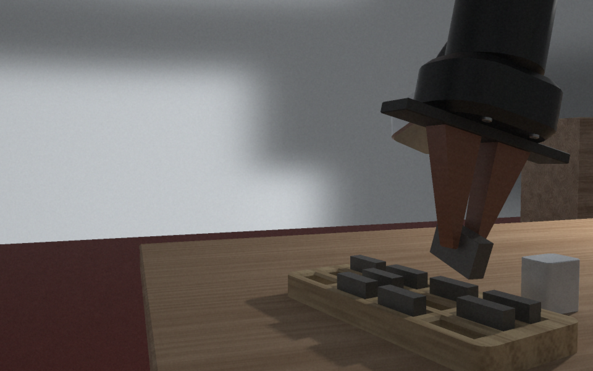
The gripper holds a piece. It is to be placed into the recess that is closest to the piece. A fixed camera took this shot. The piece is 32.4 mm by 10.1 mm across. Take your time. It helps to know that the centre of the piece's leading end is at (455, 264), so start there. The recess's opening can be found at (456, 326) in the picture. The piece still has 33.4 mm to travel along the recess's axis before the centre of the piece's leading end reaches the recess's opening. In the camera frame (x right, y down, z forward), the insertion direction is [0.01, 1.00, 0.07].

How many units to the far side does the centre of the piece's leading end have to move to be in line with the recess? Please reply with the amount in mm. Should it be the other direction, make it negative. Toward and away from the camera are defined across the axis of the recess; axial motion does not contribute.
-1.0

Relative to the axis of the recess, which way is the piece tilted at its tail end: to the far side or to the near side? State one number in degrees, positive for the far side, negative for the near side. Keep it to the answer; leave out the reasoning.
-10

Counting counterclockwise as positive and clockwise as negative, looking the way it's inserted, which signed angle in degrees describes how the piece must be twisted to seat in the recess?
5°

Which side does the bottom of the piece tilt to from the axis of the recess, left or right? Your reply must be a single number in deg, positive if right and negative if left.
-14

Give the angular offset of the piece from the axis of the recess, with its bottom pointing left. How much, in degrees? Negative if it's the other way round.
14
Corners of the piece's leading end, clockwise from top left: (429, 252), (443, 251), (483, 278), (468, 279)
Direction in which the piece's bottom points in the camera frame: [-0.17, 0.94, 0.29]
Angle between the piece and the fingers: 20°
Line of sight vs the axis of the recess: 72°
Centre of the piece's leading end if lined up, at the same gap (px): (457, 265)
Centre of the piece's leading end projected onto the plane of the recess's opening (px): (454, 325)
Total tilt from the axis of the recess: 17°
